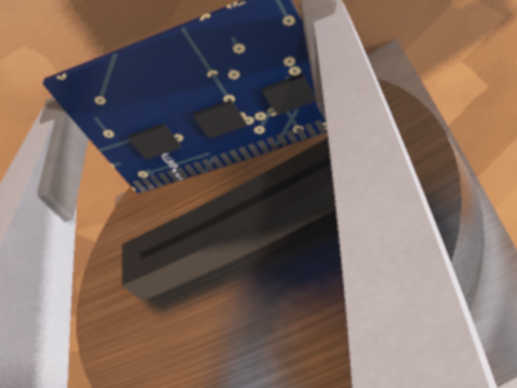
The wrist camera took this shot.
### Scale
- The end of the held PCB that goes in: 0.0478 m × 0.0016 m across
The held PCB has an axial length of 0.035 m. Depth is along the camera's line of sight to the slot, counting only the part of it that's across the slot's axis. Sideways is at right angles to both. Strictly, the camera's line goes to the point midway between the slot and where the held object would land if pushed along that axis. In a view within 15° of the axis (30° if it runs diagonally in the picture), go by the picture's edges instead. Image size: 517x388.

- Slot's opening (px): (237, 208)
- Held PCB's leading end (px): (240, 159)
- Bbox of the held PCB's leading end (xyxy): [139, 118, 351, 193]
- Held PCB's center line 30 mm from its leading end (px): (168, 57)
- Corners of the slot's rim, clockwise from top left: (139, 251), (343, 147), (346, 155), (139, 260)
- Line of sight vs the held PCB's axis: 47°
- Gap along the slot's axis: 5 mm
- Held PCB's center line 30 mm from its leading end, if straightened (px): (152, 61)
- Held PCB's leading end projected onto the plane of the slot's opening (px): (253, 173)

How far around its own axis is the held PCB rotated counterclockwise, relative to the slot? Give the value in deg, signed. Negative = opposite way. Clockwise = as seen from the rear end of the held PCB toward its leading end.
-7

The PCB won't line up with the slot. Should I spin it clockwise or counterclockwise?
Spin it 7° counterclockwise.

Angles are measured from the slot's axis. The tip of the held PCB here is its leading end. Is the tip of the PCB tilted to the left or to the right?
The tip is tilted to the left.

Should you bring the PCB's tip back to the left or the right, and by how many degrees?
The right, 5°

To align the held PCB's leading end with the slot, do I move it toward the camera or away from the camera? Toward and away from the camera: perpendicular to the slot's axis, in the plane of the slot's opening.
Toward

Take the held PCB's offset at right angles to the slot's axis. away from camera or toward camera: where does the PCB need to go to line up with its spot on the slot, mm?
toward camera, 5 mm

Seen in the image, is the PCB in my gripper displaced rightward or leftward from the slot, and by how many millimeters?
Rightward, 7 mm

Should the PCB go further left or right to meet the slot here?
left

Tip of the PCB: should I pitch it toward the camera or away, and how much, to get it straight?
Toward, 5°
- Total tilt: 7°
